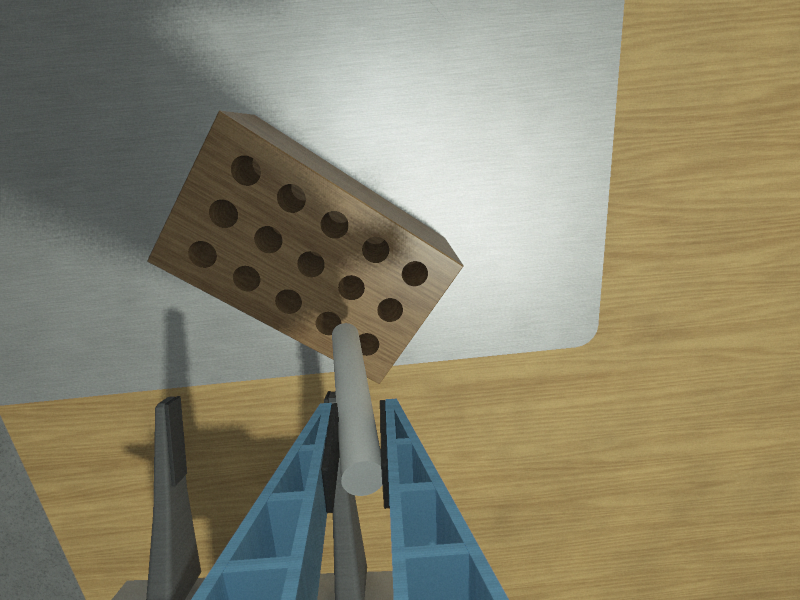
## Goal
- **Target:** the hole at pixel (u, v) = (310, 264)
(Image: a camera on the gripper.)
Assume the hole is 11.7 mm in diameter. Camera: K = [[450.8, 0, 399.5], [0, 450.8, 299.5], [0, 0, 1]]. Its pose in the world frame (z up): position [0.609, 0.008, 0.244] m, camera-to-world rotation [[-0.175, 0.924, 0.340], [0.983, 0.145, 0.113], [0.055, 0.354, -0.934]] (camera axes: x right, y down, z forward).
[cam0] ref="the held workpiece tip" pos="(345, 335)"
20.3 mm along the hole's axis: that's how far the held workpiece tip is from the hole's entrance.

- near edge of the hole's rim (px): (314, 251)
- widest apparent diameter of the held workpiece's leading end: 27 px
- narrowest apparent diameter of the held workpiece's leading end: 24 px
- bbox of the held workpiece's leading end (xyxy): [332, 323, 358, 346]
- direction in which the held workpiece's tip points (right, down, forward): [-0.17, -0.37, 0.92]
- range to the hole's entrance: 19.8 cm
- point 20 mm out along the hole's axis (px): (304, 278)
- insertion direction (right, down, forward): [-0.06, -0.35, 0.93]
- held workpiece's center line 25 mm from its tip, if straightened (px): (341, 365)
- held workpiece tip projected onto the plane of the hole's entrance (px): (347, 316)
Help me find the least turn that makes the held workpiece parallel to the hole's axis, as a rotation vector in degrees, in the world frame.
[7, 0, 0]
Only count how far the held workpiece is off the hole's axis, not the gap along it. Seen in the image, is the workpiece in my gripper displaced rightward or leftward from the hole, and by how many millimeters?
Rightward, 21.3 mm
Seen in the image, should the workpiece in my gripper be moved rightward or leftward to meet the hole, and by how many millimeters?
Leftward, 21.3 mm
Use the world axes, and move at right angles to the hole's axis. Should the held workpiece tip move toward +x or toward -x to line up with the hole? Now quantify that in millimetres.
21.4 mm -x
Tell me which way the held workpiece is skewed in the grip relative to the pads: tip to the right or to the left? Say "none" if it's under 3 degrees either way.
left
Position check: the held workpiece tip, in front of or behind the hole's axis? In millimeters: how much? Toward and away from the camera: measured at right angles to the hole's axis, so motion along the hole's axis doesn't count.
19.0 mm behind
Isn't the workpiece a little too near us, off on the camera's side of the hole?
No
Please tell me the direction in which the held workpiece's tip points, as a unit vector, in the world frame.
[0.00, -0.11, -0.99]
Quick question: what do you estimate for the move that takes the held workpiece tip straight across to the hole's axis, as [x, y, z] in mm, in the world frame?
[-21.4, -18.9, 0.0]
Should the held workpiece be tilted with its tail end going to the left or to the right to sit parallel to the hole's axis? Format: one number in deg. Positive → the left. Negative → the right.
6
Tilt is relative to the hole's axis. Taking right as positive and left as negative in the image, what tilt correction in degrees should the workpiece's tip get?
6°
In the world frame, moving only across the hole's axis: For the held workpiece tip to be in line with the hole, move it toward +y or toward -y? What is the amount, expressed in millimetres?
18.9 mm -y
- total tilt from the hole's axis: 7 degrees
